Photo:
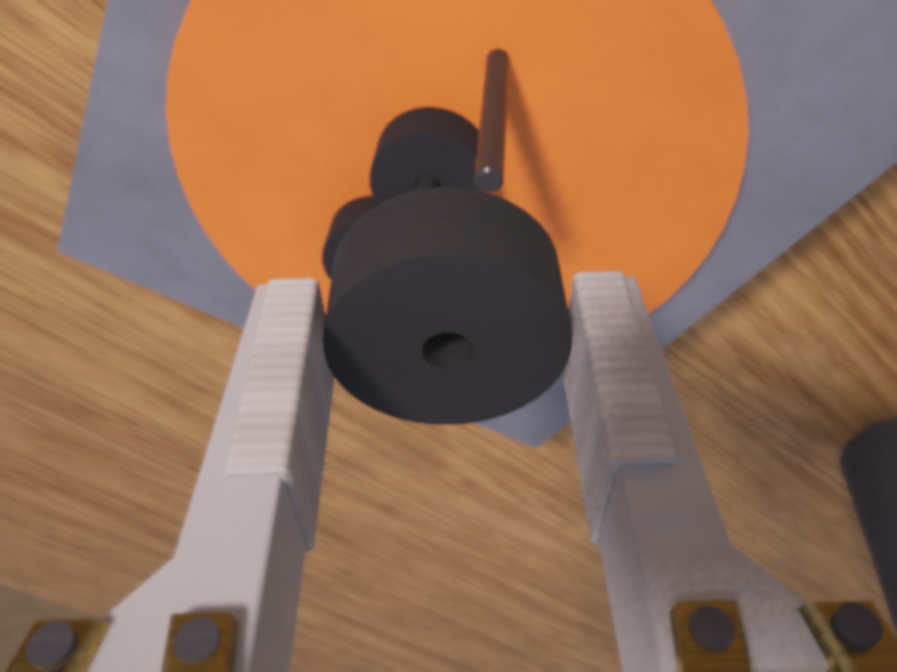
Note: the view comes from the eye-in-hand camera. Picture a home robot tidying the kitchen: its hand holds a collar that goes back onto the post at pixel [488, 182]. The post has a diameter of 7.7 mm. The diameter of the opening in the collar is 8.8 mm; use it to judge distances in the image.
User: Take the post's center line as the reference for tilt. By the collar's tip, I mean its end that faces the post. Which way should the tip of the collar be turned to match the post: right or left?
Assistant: Right
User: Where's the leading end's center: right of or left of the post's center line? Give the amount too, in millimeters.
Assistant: left, 7 mm
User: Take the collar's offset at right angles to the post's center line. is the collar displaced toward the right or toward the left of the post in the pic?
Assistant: toward the left
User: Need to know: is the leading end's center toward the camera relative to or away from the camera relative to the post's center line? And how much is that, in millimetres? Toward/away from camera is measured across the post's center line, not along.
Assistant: toward, 18 mm
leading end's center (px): (446, 281)
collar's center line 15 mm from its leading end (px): (447, 341)
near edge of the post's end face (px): (489, 171)
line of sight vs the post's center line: 35°
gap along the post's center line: 58 mm
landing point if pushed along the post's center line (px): (466, 116)
